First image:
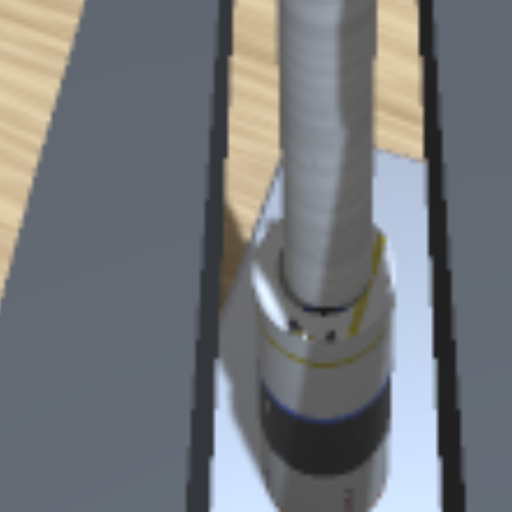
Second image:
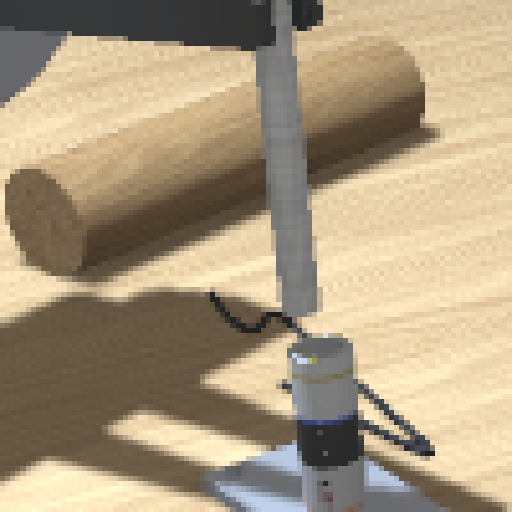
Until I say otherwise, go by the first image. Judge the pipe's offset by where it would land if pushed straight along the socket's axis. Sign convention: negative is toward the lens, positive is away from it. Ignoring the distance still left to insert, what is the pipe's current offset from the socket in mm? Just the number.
-4
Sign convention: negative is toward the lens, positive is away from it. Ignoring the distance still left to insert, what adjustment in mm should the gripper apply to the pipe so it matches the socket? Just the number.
4
